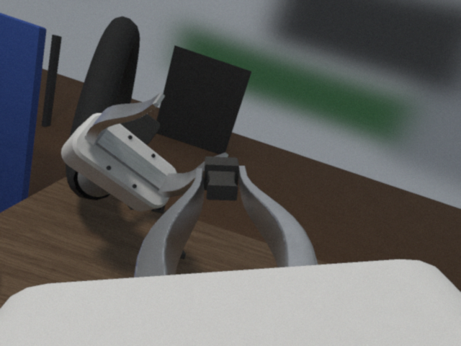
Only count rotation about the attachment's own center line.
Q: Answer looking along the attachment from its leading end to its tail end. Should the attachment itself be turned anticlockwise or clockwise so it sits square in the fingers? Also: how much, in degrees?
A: 6° clockwise
